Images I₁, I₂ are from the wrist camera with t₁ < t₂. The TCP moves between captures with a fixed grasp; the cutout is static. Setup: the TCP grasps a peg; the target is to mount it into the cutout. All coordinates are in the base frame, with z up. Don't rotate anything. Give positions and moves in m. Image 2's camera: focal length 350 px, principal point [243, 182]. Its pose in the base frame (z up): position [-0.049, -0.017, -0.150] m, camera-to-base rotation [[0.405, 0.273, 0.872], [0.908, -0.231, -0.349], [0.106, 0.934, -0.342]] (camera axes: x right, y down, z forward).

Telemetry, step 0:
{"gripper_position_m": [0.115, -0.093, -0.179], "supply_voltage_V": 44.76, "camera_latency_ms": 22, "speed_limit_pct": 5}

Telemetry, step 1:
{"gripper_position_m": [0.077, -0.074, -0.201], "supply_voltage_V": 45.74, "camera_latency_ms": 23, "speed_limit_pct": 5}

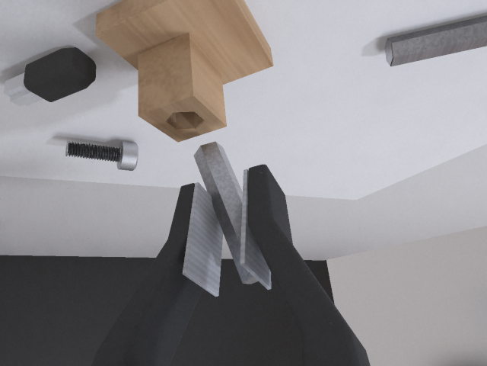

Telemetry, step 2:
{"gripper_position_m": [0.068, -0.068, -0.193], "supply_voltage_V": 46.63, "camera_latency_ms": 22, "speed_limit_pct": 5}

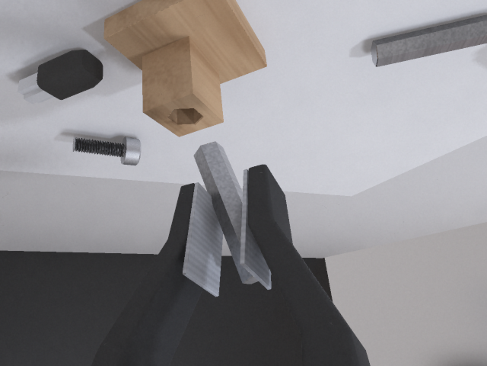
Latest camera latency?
22 ms

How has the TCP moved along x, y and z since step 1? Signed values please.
[-0.009, 0.006, 0.008]

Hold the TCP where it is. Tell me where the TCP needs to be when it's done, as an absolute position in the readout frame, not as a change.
[0.068, -0.068, -0.193]
